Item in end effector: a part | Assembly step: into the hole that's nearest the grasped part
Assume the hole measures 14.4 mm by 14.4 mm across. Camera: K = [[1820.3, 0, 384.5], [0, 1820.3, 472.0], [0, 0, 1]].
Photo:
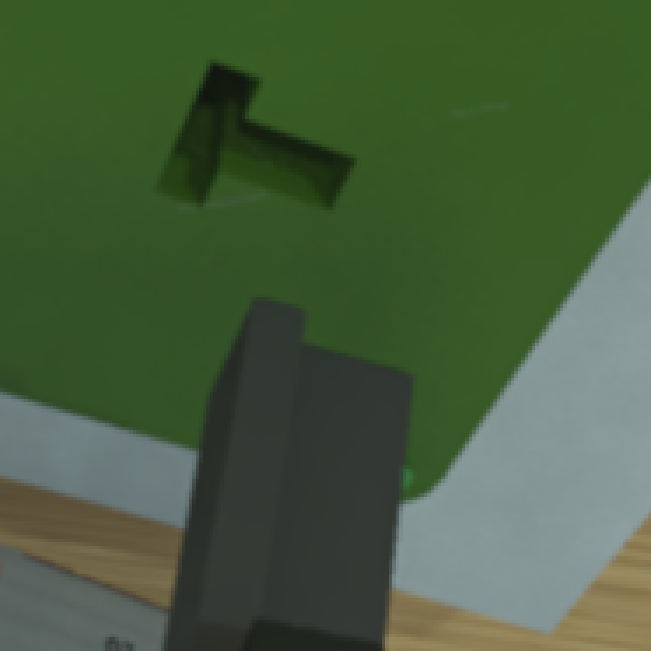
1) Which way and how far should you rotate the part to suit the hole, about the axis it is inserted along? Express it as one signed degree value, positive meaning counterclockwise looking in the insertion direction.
-5°

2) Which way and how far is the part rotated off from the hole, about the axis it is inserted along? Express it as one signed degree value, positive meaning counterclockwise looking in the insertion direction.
+5°

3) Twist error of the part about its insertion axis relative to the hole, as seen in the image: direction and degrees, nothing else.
counterclockwise 5°

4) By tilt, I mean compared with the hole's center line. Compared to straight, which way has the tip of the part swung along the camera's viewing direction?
Toward the camera

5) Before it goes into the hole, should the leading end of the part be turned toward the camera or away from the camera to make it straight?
away

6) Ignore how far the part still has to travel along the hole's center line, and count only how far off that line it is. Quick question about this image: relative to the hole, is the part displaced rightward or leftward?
It's displaced rightward.

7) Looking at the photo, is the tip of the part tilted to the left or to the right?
To the right.

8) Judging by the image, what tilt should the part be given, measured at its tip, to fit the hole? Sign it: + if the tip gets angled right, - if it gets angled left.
-4°

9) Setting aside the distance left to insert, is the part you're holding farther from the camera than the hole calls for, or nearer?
Farther

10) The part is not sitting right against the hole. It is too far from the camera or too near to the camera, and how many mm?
Too far from the camera, by 5.5 mm.
